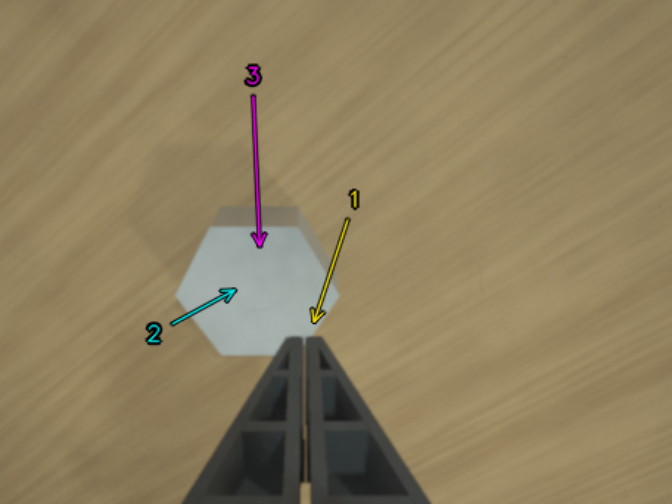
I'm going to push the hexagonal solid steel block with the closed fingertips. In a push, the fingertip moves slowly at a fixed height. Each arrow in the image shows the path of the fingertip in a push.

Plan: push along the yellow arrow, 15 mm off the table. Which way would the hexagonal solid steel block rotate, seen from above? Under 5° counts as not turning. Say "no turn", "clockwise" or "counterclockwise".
clockwise
